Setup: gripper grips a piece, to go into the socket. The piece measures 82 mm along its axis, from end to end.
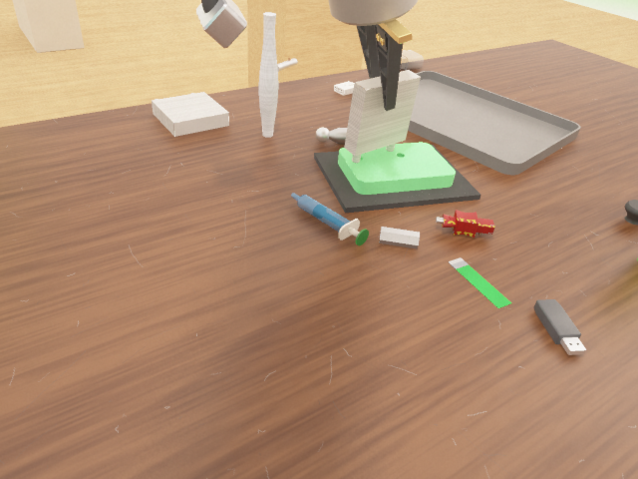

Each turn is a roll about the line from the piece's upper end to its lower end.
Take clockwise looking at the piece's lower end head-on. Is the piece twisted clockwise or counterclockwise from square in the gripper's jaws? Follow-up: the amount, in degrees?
Clockwise, 18°

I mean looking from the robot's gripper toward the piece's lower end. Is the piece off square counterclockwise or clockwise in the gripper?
Counterclockwise
